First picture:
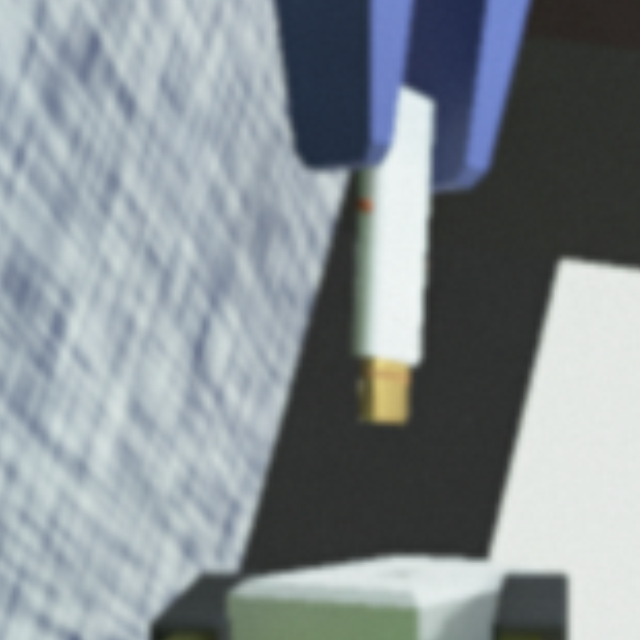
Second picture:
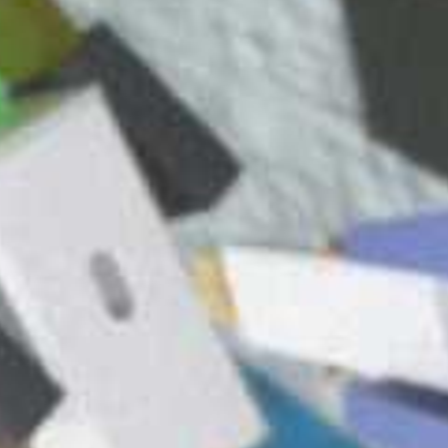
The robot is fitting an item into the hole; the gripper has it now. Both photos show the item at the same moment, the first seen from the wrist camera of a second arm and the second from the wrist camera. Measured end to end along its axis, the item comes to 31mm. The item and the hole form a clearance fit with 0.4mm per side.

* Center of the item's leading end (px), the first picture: (382, 420)
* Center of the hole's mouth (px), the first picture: (392, 573)
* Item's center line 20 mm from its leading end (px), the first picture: (393, 212)
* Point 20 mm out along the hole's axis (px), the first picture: (397, 368)
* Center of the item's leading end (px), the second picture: (208, 284)
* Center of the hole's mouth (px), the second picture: (113, 285)
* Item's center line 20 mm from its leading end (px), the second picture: (354, 311)
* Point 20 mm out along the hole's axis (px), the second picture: (228, 297)
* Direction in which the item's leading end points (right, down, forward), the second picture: [-0.43, 0.00, 0.90]
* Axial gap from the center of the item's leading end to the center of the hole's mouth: 14.9 mm
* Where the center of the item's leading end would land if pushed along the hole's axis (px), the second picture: (124, 276)
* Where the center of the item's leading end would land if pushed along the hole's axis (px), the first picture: (378, 572)
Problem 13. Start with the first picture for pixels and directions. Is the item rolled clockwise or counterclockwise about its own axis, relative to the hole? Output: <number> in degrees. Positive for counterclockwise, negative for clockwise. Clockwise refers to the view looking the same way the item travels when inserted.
-9.6
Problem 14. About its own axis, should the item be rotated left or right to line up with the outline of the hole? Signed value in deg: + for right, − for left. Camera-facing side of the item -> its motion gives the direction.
+9.6
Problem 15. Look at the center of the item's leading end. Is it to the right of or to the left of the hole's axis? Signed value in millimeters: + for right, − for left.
-1.4
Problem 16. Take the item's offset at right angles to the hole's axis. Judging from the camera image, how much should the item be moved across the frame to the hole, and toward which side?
1.4 mm toward the right
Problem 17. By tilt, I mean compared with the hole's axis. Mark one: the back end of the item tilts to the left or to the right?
right
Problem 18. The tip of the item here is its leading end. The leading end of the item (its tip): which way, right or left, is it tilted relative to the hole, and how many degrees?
Left, 1.8°
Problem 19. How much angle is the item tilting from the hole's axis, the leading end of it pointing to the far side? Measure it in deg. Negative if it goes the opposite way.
-2.4
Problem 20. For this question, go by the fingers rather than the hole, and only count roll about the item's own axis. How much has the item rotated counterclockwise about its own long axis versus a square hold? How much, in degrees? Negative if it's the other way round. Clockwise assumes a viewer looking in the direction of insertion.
+18.7
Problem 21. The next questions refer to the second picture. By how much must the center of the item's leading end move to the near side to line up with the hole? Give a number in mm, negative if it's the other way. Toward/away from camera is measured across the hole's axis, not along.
+1.1
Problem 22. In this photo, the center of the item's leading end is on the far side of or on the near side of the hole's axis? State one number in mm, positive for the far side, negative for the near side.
+1.1
